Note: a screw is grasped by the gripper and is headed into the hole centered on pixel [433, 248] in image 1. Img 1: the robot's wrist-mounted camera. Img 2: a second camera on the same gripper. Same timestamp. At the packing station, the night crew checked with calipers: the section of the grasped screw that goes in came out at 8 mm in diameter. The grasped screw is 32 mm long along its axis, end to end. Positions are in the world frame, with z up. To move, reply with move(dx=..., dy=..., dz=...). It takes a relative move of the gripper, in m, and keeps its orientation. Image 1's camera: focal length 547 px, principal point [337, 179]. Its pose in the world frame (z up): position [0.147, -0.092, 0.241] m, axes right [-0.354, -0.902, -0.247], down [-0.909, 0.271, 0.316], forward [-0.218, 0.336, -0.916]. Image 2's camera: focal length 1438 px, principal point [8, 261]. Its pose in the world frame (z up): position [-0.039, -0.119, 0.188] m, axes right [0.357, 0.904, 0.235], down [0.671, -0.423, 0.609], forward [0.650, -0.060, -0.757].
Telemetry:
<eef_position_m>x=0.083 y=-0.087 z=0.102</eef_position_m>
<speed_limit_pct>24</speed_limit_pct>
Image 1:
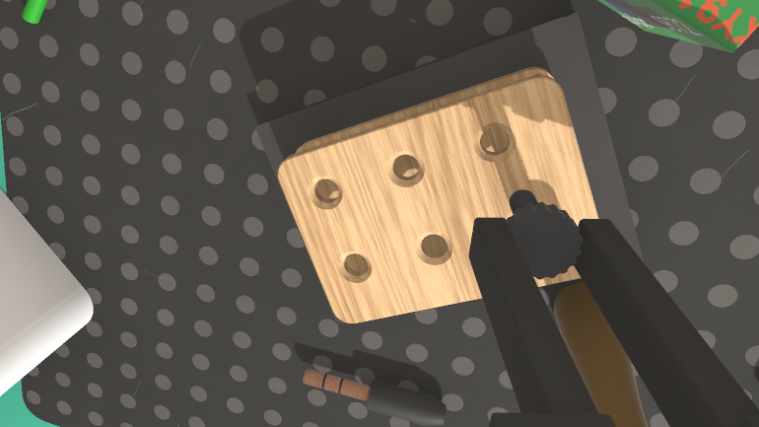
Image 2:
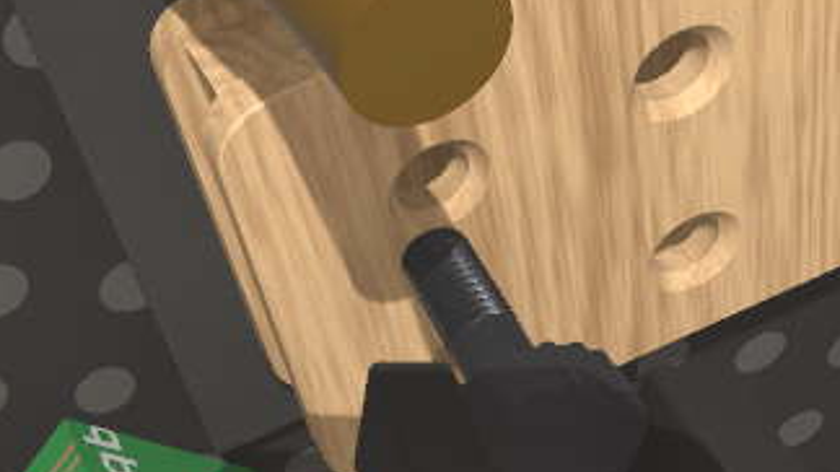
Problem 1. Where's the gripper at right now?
x=0.083 y=-0.087 z=0.102
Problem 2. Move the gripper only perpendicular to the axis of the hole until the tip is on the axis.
move(dx=-0.009, dy=0.031, dz=0.000)
